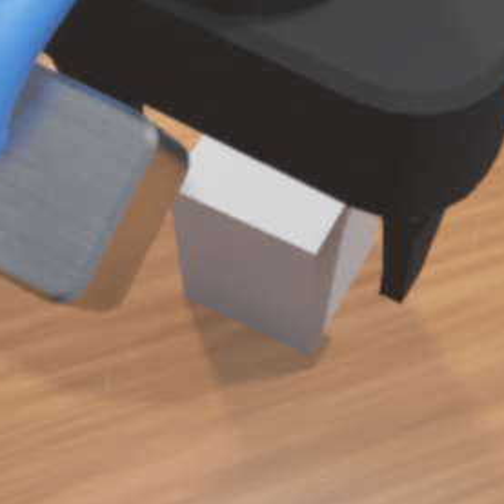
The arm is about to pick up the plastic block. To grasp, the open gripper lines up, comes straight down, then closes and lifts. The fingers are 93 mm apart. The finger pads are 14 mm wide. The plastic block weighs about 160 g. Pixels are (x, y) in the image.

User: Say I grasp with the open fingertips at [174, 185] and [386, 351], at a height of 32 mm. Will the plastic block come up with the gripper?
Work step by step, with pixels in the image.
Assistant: Way in: clear.
The fingers overlap it by 38 mm from their tips.
Width at the pads: 53 mm
Once gripped, the pads press on it about 5° from head-on.
Weight: about 160 g
Center of mass: [280, 217], 15 mm horizontally from the middle of where it's gripped
The pads can hold that.
Answer: Yes
